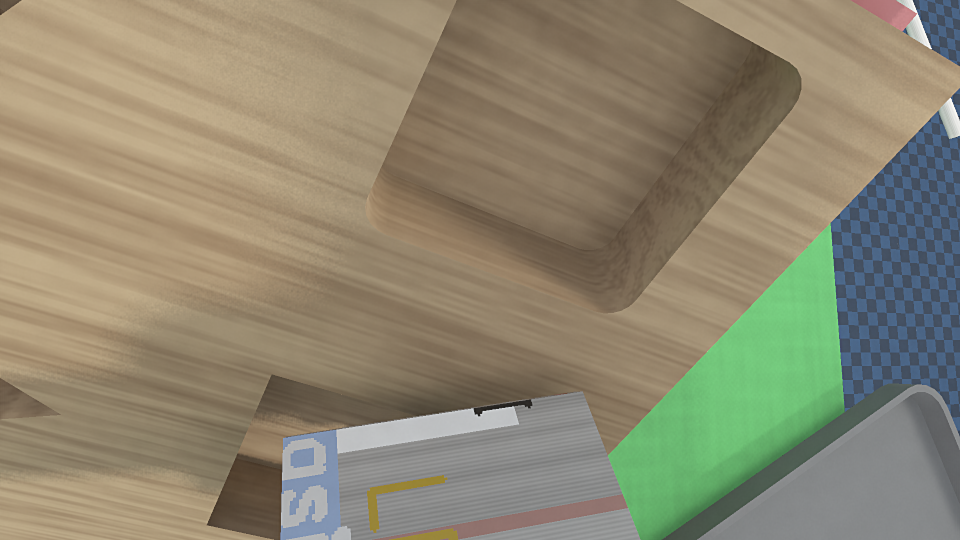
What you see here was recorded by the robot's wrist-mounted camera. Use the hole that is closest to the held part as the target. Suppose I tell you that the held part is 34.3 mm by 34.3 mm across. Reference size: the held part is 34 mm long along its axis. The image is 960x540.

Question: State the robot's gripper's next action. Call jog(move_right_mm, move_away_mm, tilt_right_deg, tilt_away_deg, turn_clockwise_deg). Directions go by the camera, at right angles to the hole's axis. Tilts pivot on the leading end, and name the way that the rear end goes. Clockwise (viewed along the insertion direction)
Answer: jog(-11.0, 8.4, -10, -3, 26)
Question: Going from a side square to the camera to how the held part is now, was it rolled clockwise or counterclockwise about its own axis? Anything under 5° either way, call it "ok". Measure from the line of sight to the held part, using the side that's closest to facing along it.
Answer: ok
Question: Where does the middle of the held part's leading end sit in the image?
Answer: (441, 488)
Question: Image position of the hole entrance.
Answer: (360, 488)
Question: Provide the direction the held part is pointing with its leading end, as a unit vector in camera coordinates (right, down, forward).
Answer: [-0.19, -0.65, 0.73]
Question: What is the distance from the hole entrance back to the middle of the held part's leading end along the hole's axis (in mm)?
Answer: 5.2 mm
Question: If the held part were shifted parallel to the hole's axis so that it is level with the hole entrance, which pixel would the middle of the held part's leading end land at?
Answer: (441, 455)
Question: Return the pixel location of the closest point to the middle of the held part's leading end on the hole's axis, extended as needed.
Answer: (356, 521)
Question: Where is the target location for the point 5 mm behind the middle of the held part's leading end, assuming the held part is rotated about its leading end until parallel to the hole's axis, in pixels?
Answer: (440, 523)
